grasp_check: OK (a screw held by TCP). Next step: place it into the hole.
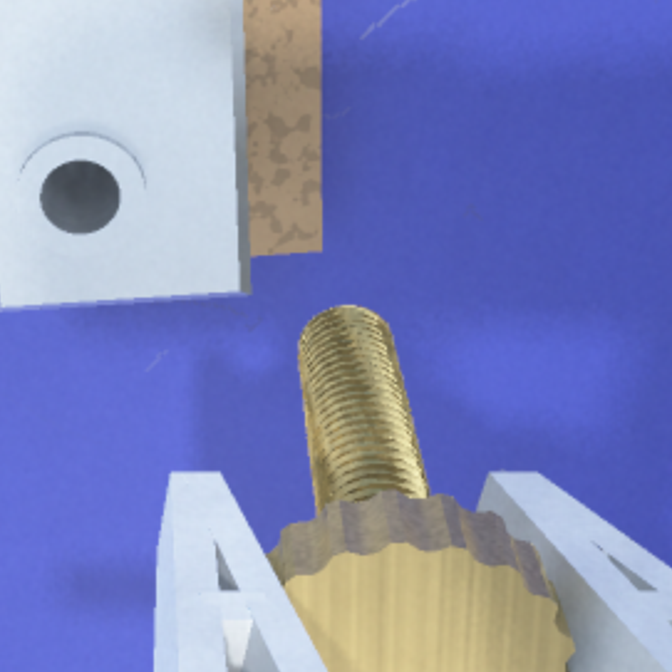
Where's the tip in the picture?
(344, 344)
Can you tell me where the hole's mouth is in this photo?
(80, 197)
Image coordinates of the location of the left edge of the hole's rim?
(40, 199)
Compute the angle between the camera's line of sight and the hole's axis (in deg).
23°
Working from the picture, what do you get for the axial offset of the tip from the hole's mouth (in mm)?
35.1 mm
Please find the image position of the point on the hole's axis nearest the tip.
(58, 319)
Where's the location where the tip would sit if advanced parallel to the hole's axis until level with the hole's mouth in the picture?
(323, 214)
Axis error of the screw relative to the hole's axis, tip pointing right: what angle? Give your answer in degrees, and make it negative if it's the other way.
0
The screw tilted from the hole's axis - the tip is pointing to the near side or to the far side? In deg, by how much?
Far side, 2°
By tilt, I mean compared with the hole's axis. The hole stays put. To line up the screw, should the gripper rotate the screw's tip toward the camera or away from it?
Rotate the tip 2° toward the camera.
